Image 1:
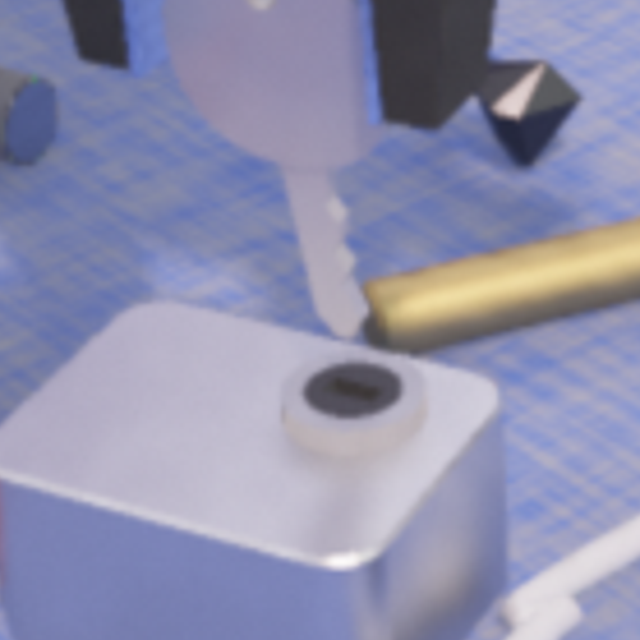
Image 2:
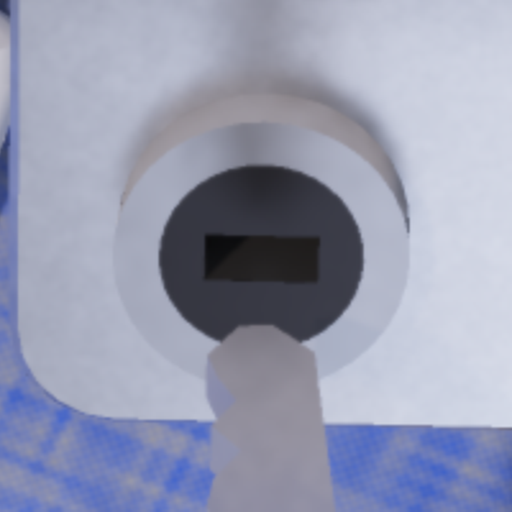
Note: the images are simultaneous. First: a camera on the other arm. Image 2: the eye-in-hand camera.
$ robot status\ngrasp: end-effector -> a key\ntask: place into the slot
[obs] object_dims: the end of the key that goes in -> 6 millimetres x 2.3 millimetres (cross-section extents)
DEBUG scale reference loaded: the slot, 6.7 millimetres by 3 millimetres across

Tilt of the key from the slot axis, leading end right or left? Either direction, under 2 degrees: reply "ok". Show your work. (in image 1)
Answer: Leading end at (349, 331)
30 mm back along its center line: (297, 114)
If it were straight, that would be at (333, 102)
The difference has a component of 36.3 px left
At about 9.08 px/mm, that's 36.3 / 9.08 = 4.0 mm
Its back end leans asin(4.0 / 30) = 8° that way, so its leading end points right
So: Right
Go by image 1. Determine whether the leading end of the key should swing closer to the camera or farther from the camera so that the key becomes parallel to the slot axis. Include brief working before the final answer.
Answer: If it were straight, the key would be seen about 58° from end-on
It's seen about 55° from end-on
Its back end leans 58 - 55 = 3° closer to the camera, so its leading end points farther from the camera
So: Closer
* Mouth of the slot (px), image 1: (353, 390)
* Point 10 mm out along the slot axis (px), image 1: (348, 318)
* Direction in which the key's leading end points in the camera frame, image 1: [0.19, 0.77, 0.61]
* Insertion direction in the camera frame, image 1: [0.06, 0.82, 0.57]
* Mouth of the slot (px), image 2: (261, 258)
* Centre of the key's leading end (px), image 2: (255, 345)
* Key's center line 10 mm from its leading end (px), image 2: (262, 448)
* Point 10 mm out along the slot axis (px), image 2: (252, 365)
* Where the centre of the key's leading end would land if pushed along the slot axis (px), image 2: (262, 261)
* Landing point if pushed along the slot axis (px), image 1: (353, 388)
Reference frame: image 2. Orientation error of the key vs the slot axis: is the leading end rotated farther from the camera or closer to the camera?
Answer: Farther
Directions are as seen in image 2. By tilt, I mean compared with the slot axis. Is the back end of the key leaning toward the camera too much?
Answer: Yes
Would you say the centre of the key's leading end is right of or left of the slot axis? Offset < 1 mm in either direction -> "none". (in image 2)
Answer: none
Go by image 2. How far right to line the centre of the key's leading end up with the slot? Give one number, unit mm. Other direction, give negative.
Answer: -0.1
